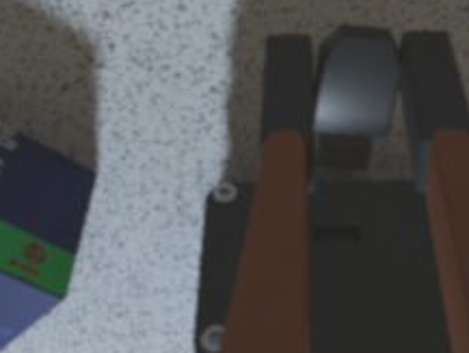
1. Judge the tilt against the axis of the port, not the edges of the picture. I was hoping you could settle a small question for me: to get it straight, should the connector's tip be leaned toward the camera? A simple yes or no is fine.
No
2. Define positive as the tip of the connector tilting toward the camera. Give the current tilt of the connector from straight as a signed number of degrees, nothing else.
4
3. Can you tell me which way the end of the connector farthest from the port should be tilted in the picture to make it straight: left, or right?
Left
